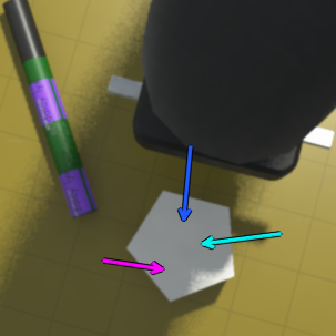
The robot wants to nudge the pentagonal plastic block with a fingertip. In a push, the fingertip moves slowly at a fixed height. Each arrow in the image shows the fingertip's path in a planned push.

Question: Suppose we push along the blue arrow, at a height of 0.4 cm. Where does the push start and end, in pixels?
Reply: From (190, 147) to (183, 218)

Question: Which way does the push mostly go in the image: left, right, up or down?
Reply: down

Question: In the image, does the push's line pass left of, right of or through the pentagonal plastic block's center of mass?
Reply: Through it

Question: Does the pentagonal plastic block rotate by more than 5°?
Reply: No.
